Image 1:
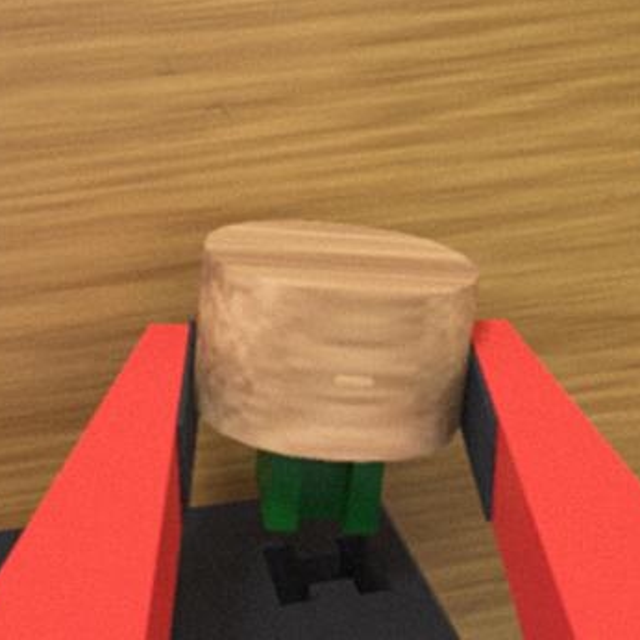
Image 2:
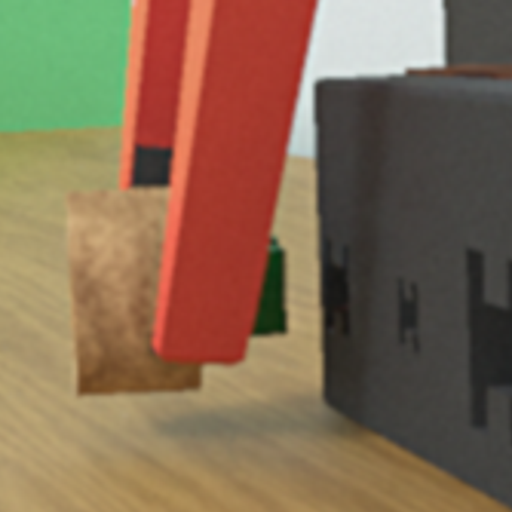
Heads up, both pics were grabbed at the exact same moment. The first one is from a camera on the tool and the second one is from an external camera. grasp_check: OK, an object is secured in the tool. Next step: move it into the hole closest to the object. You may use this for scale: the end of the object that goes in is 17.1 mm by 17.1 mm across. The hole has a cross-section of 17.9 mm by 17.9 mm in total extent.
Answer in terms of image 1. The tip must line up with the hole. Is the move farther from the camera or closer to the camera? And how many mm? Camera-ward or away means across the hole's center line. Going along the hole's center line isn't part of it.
2 mm farther
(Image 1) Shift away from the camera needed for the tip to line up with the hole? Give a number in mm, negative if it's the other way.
+2
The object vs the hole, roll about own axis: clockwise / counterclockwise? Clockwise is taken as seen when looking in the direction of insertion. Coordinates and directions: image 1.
clockwise
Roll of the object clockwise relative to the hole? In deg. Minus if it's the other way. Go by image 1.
+4
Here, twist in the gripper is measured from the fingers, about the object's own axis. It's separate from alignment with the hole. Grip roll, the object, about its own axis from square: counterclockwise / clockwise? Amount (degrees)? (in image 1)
6° counterclockwise
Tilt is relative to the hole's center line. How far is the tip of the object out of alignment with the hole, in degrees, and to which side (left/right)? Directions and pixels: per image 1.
8 degrees, left
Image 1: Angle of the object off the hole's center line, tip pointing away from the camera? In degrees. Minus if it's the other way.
-1
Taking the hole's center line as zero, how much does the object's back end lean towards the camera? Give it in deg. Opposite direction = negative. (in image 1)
-1
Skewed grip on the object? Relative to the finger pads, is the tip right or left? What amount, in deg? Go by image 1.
6° left
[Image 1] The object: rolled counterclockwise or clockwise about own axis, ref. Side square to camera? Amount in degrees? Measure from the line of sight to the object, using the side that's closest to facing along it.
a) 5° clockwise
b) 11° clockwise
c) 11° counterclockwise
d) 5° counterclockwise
c
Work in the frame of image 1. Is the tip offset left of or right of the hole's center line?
left
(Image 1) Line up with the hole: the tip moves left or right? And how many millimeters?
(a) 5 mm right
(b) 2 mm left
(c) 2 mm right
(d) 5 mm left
c
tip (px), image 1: (312, 507)
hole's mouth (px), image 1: (324, 565)
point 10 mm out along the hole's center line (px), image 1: (322, 509)
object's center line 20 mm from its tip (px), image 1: (325, 388)
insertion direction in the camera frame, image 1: [0.04, 0.97, 0.23]
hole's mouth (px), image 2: (336, 287)
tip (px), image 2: (282, 284)
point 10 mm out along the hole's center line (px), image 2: (287, 290)
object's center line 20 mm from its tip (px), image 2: (181, 288)
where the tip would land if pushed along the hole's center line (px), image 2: (338, 281)
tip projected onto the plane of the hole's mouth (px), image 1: (314, 571)
